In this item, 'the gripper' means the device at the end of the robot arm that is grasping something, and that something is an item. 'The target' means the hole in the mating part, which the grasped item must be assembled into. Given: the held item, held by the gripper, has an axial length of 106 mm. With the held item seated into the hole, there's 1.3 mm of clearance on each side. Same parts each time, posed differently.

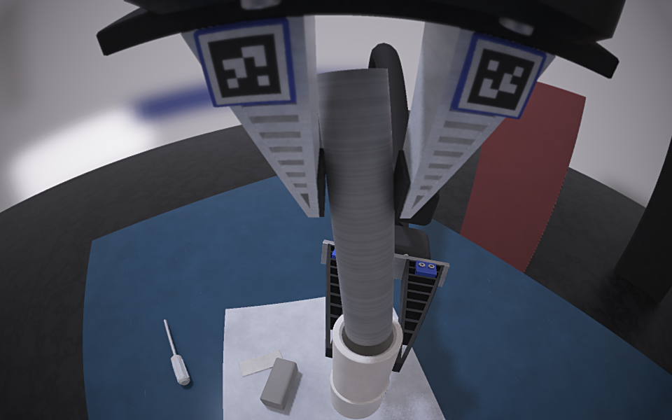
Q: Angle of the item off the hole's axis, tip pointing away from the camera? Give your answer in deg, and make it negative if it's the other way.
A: -3.8

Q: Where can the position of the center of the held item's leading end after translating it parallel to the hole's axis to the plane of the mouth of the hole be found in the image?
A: x=368, y=329

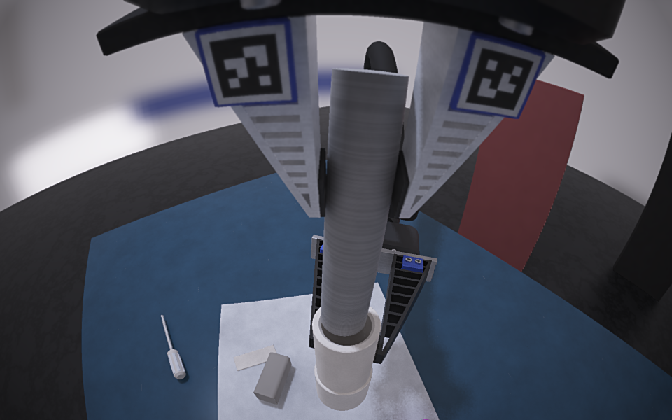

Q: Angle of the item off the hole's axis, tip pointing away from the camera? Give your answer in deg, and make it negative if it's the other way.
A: 0.0

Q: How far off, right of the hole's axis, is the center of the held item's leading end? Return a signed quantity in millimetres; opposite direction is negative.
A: -1.7

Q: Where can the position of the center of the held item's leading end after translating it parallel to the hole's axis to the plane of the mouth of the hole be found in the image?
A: x=343, y=319

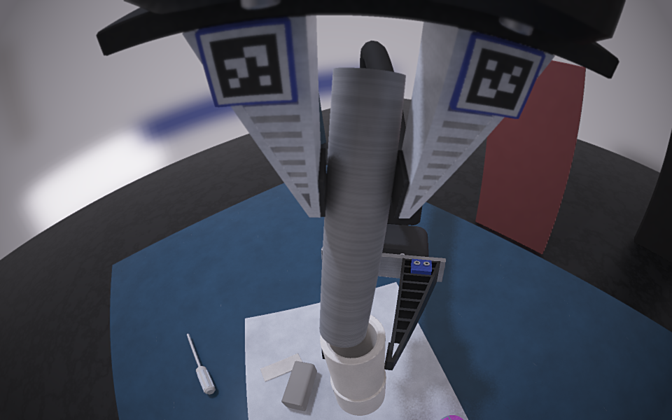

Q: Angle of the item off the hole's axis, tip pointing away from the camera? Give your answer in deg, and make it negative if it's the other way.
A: -5.4

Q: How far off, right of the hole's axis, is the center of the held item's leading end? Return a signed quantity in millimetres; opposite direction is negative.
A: -4.0

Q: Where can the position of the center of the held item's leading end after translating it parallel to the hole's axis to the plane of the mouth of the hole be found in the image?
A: x=345, y=342
